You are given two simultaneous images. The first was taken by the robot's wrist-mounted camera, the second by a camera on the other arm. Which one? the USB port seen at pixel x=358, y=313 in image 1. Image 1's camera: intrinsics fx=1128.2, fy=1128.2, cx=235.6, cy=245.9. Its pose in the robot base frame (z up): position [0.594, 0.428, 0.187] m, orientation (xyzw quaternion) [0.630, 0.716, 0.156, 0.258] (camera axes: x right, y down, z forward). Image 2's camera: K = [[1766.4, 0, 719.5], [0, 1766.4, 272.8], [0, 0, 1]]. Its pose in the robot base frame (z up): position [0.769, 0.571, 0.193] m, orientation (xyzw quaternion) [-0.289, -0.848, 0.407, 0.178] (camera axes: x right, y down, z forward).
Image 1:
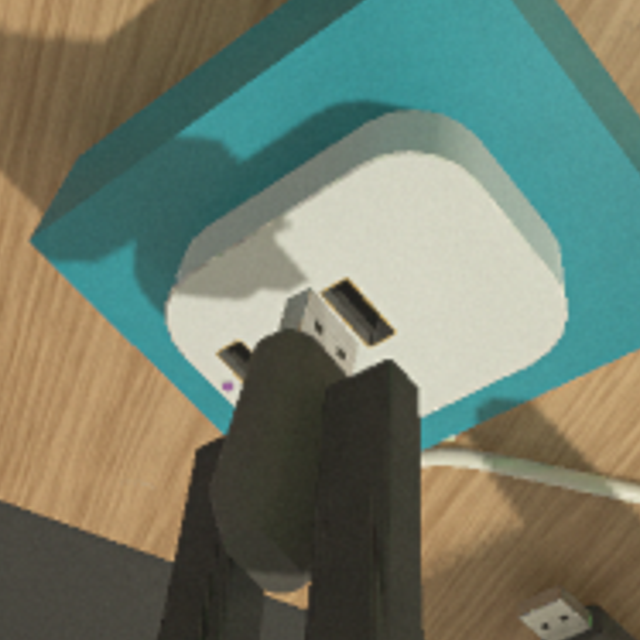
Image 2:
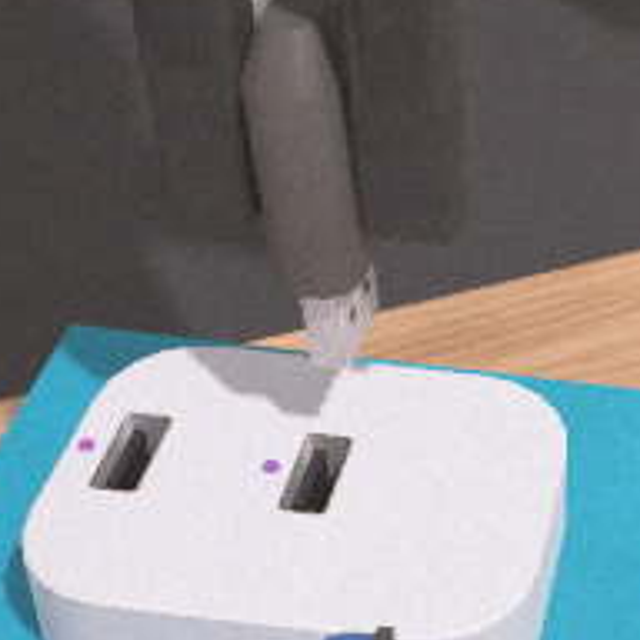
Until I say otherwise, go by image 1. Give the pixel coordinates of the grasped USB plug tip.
(323, 321)

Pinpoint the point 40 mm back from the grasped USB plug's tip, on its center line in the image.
(271, 537)

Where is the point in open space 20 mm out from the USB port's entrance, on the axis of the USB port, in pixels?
(346, 396)

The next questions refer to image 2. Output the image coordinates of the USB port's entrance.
(316, 473)

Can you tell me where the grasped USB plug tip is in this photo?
(346, 336)

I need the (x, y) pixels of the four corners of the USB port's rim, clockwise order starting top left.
(309, 434), (352, 439), (323, 513), (278, 508)

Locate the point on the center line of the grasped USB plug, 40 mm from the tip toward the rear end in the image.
(302, 37)

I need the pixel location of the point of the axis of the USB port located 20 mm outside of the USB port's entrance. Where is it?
(303, 342)

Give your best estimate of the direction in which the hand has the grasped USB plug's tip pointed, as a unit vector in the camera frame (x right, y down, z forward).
[-0.01, 0.80, 0.60]

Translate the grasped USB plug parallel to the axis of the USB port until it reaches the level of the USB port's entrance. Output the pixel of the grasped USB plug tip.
(353, 423)

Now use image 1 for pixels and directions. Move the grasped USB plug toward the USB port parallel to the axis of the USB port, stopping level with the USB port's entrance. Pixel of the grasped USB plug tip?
(332, 267)

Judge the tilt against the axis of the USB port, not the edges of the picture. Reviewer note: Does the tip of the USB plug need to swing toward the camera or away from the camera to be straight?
The tip needs to swing 2° away from the camera.

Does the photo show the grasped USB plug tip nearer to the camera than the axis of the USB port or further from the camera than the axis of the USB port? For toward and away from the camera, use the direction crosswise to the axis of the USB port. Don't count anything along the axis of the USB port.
nearer

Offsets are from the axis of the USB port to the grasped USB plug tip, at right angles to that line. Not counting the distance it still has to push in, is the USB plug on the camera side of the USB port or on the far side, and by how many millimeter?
On the camera side, 8 mm.

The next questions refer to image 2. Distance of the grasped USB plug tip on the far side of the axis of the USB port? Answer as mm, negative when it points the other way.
8

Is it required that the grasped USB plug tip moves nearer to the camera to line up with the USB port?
yes
